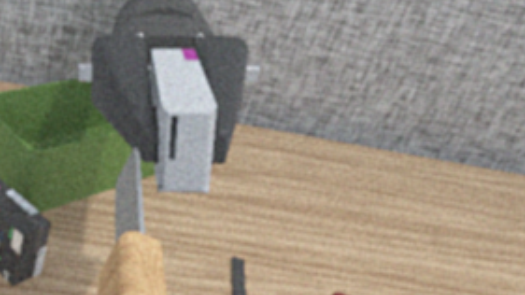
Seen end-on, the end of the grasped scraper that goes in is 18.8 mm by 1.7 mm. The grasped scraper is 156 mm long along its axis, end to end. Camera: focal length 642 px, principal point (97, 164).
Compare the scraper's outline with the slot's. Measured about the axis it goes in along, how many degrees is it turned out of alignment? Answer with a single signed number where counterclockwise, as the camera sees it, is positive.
-24.5 degrees
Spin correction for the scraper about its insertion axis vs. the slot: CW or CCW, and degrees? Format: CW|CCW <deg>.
CCW 24.5
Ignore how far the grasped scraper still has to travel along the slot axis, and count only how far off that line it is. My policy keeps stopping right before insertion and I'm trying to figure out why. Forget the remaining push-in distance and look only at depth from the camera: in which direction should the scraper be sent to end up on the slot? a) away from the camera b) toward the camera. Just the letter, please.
b
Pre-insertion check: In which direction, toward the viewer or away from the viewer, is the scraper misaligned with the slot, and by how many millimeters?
Away from the viewer, 8.5 mm
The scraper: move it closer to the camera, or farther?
Closer
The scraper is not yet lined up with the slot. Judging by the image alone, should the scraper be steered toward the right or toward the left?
Toward the right
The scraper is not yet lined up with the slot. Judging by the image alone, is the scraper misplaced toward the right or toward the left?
Toward the left
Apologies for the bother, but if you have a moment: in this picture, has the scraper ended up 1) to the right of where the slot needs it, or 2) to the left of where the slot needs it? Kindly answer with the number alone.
2
